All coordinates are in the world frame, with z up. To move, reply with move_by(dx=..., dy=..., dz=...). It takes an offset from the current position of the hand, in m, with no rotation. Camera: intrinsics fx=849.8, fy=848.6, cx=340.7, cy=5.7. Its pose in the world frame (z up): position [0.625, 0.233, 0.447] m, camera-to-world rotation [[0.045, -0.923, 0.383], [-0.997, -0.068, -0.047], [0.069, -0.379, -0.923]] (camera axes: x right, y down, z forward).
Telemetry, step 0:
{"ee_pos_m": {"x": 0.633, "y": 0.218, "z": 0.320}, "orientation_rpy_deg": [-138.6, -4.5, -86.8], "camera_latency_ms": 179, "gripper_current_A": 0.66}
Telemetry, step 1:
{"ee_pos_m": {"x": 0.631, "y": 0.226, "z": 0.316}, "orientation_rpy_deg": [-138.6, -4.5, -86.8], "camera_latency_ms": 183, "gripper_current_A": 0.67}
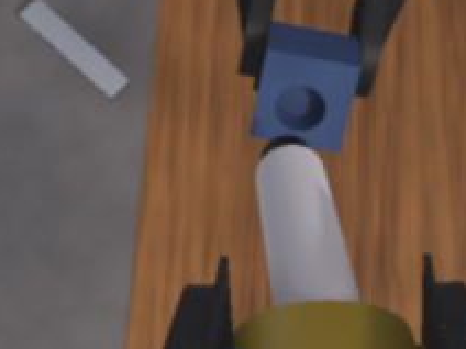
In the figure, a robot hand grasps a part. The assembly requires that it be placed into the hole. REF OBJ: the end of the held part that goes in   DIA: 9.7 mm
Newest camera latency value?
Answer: 183 ms
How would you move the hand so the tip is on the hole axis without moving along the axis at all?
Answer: move_by(dx=-0.001, dy=-0.002, dz=-0.001)
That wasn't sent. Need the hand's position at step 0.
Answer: {"x": 0.633, "y": 0.218, "z": 0.320}
